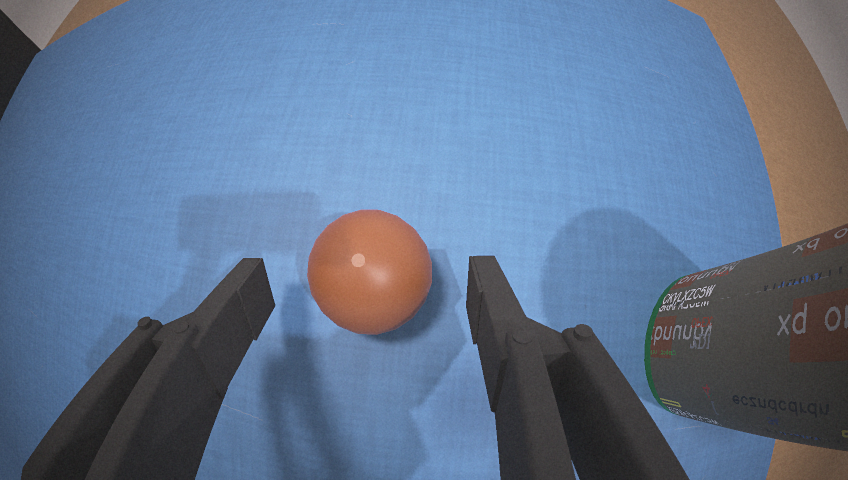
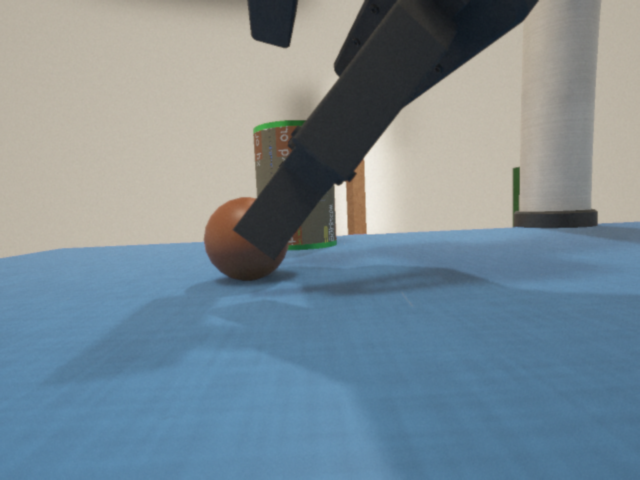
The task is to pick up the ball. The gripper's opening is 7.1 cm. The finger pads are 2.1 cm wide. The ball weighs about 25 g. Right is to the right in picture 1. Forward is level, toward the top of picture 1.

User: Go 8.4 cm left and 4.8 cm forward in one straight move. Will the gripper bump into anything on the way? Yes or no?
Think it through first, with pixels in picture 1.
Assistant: Path of the gripper's tip: [363, 283] to [191, 170]
Height above the table: 2.2 cm to 2.2 cm
After 1.5 cm, a finger hits the ball at [430, 263].
Answer: Yes
